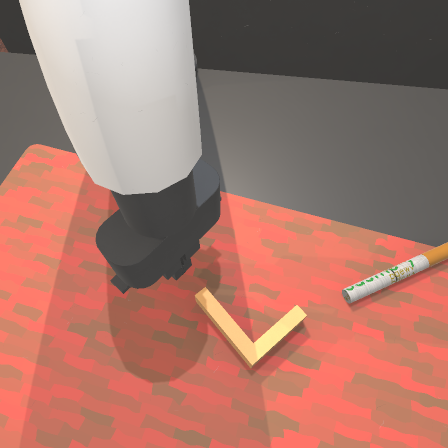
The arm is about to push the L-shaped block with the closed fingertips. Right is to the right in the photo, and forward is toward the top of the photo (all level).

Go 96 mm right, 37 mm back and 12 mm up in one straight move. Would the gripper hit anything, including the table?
Yes.
